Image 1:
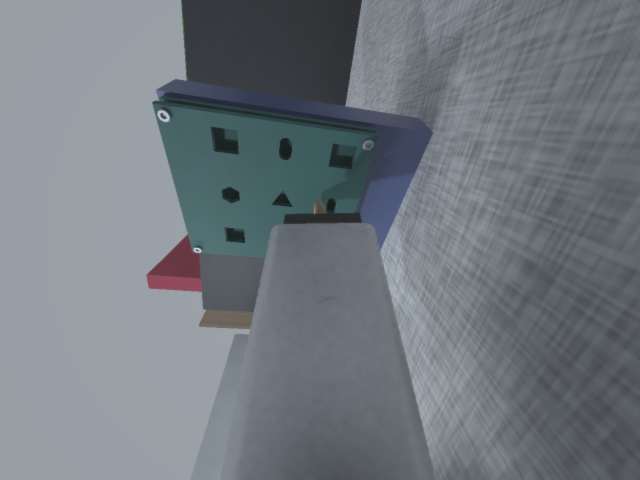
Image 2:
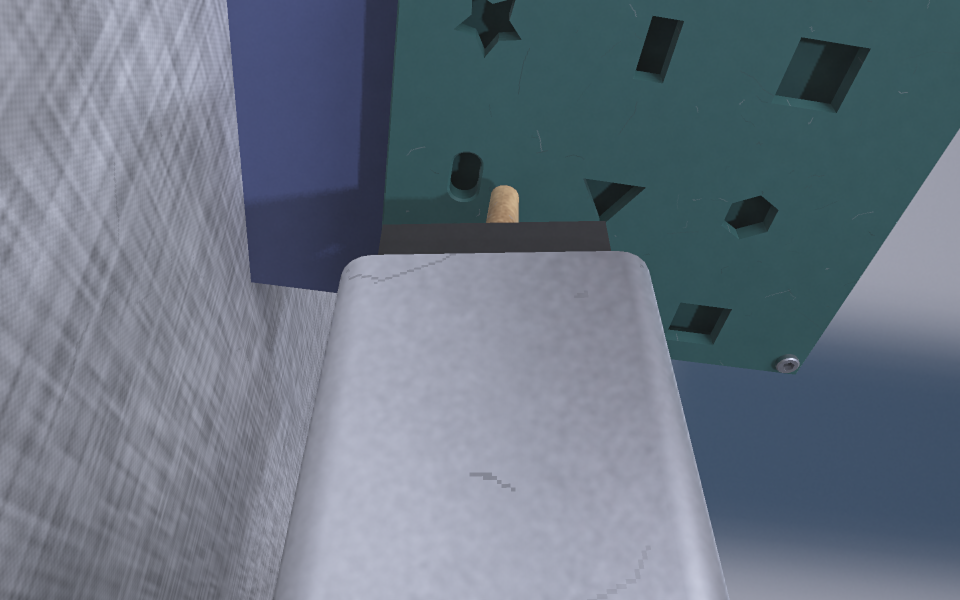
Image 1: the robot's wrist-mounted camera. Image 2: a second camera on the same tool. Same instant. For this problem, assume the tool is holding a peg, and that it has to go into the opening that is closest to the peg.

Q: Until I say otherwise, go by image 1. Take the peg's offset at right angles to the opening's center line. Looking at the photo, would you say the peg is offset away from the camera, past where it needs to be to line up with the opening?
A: No

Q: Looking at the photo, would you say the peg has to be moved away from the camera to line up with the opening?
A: Yes

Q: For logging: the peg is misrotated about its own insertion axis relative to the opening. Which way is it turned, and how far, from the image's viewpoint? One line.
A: counterclockwise 10 degrees

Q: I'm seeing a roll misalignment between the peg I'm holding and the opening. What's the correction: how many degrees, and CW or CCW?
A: 10° CW

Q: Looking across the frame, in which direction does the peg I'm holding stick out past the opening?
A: To the left.

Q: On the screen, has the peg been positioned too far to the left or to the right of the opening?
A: It has been positioned too far to the left.

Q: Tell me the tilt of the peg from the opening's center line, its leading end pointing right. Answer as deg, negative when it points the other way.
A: -5
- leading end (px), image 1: (318, 209)
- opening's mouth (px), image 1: (331, 206)
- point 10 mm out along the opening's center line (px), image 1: (332, 214)
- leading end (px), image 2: (504, 208)
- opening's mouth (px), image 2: (465, 177)
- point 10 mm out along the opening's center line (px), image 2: (463, 201)
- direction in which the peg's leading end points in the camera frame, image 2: [0.11, -0.69, 0.72]
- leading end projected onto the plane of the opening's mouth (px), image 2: (505, 189)
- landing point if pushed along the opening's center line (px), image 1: (318, 202)
